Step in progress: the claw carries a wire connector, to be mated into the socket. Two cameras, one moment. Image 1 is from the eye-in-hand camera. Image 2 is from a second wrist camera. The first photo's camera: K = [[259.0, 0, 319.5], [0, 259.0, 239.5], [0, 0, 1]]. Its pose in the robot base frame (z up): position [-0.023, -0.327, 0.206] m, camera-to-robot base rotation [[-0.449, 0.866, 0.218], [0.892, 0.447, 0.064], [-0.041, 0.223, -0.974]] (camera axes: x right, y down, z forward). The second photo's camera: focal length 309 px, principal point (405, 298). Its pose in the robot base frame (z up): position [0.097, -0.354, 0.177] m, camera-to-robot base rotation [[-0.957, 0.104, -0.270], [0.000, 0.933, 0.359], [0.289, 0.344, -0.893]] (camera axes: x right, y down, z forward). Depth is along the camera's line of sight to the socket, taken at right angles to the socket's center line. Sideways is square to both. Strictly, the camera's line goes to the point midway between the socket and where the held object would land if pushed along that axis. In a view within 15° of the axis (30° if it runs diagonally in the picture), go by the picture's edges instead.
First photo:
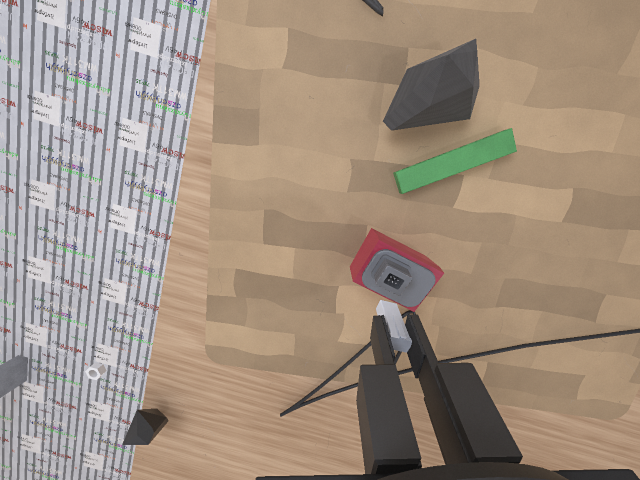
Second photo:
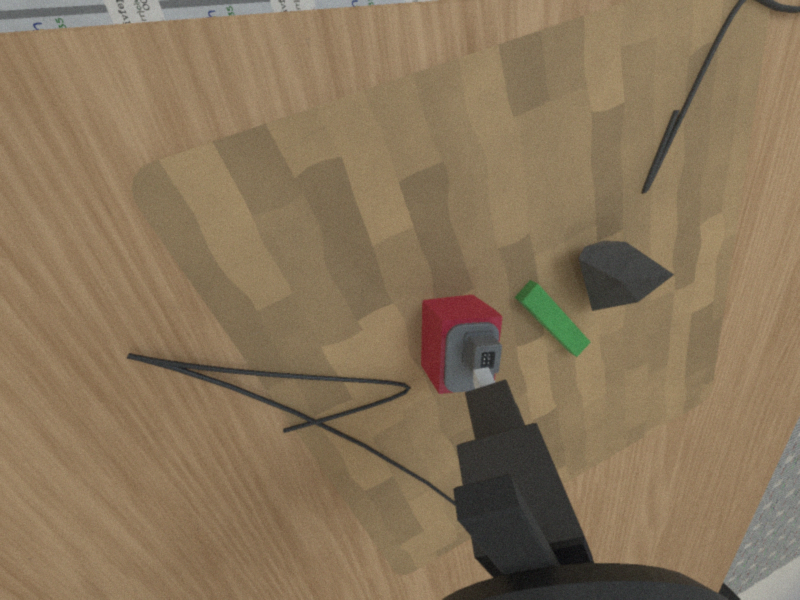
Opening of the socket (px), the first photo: (393, 281)
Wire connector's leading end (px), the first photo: (386, 306)
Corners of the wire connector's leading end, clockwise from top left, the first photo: (380, 299), (397, 303), (391, 312), (375, 309)
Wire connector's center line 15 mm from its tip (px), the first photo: (392, 325)
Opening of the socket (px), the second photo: (487, 360)
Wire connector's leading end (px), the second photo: (481, 376)
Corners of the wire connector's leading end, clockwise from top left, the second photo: (473, 369), (488, 366), (488, 382), (473, 385)
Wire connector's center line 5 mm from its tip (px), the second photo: (484, 383)
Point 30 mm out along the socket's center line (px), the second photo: (514, 396)
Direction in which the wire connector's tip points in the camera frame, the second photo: [-0.08, -0.50, 0.86]
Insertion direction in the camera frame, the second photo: [-0.15, -0.35, 0.92]
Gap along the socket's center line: 15.2 mm
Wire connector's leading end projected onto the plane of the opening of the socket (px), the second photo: (470, 359)
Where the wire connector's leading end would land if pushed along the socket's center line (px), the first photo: (382, 292)
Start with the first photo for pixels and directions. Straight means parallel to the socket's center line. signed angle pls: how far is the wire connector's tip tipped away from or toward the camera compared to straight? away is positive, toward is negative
-9°
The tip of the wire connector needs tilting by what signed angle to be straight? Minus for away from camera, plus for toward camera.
-9°
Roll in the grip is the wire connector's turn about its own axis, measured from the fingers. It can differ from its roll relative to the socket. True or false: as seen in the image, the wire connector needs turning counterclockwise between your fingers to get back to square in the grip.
True
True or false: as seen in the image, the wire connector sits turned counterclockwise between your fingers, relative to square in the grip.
False
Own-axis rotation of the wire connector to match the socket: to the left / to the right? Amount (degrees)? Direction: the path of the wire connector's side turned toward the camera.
Right, 9°
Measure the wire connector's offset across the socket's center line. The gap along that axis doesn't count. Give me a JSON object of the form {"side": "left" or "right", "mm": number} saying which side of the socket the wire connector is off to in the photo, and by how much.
{"side": "left", "mm": 8.3}
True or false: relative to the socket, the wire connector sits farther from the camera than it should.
True
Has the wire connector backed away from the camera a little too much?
Yes
